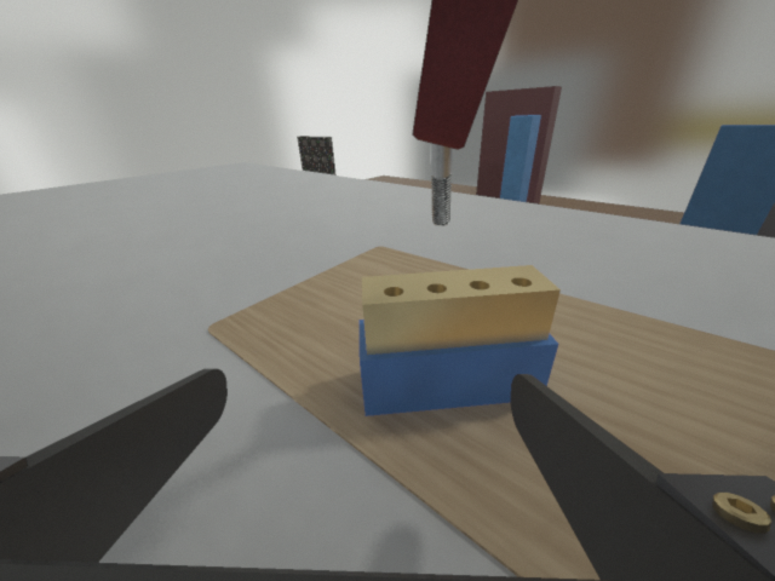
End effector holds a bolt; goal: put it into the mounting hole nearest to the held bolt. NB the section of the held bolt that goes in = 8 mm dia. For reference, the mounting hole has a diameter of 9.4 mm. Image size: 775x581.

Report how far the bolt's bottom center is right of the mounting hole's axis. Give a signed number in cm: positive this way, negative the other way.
+0.06

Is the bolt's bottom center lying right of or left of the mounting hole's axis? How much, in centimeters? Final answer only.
0.06 cm right

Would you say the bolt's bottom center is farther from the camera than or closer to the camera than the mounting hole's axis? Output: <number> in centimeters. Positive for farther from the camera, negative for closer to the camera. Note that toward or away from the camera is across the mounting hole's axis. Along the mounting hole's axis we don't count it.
+0.36

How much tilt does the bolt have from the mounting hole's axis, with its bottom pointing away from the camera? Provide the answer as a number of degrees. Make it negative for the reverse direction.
+20

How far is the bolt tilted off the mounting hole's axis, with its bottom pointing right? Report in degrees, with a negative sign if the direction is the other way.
+2

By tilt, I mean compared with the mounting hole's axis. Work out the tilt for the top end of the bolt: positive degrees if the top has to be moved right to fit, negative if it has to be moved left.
+2°
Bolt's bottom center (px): (441,221)
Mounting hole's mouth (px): (436,288)
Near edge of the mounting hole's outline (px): (436,293)
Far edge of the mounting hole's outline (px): (437,283)
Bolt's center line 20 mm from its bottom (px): (441,178)
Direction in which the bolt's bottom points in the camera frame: [0.12, 0.65, 0.75]

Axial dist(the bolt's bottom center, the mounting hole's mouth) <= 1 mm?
No
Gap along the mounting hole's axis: 3.11 cm
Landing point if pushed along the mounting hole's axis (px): (438,284)
